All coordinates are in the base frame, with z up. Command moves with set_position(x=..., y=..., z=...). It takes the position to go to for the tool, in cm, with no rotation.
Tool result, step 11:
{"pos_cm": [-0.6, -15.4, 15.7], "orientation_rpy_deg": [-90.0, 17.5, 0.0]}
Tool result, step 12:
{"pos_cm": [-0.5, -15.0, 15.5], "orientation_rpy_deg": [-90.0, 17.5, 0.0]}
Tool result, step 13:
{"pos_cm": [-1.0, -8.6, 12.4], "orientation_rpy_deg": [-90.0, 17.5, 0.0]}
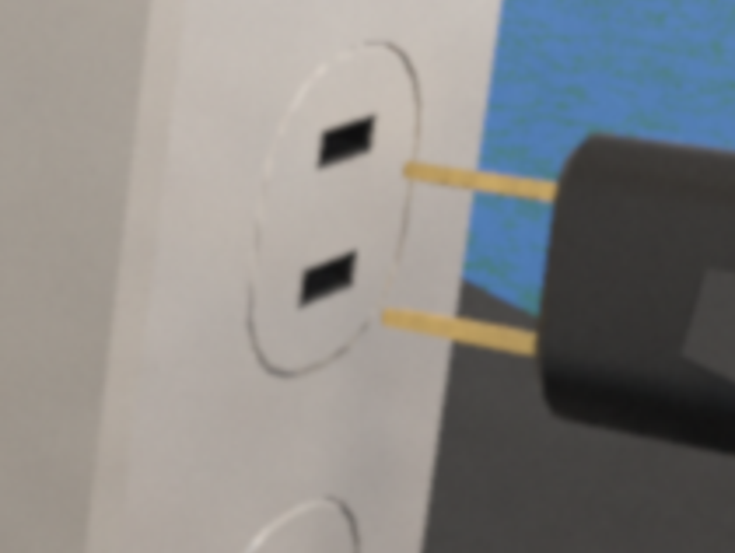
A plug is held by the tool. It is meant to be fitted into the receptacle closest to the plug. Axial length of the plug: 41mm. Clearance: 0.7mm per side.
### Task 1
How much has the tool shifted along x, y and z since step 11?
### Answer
[-0.4, 6.8, -3.3]
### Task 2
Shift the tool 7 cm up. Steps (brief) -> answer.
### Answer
Now at [-1.0, -8.6, 12.4]
Move by [0.0, 0.0, 7.0]
x: -1.0 + 0.0 = -1.0
y: -8.6 + 0.0 = -8.6
z: 12.4 + 7.0 = 19.4
Answer: set_position(x=-1.0, y=-8.6, z=19.4)
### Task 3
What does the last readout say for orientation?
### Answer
[-90.0, 17.5, 0.0]
